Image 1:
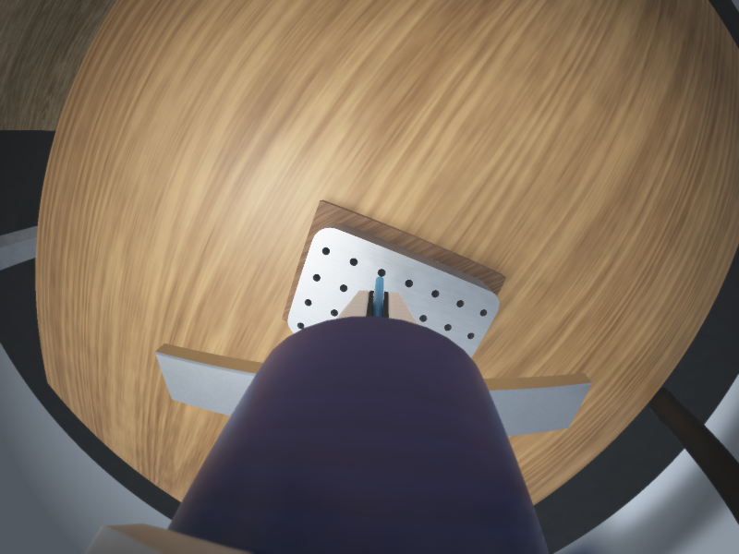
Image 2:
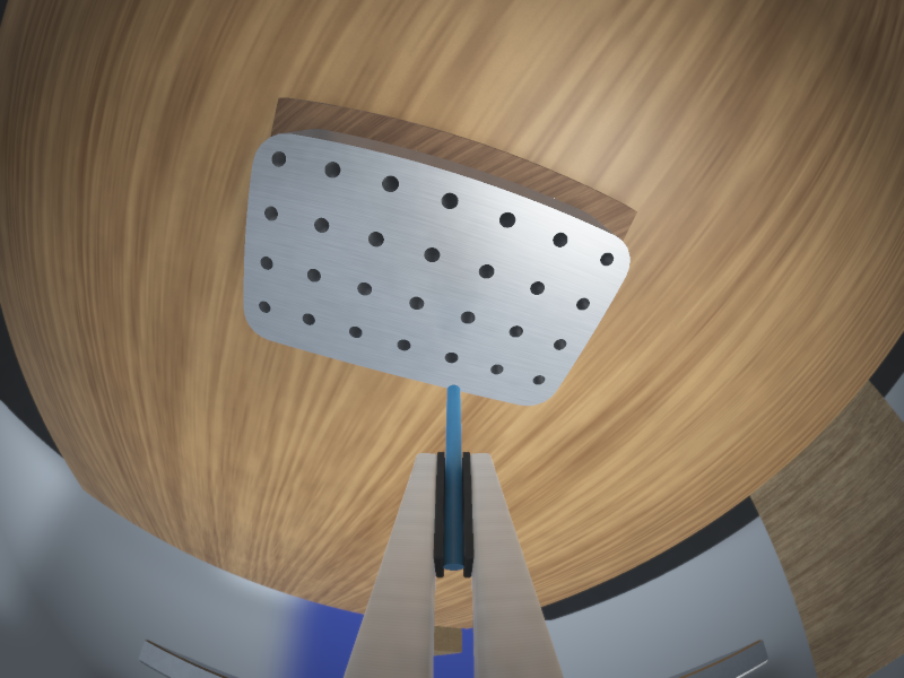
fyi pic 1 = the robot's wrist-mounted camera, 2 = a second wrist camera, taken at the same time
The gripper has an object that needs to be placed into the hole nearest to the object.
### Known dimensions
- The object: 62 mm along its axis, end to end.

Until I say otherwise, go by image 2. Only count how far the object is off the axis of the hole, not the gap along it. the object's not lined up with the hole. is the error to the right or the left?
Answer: to the right
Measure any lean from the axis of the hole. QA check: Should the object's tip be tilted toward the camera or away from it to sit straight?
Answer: The tip should be tilted 2° toward the camera.
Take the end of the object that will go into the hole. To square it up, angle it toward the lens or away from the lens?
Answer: Toward the lens
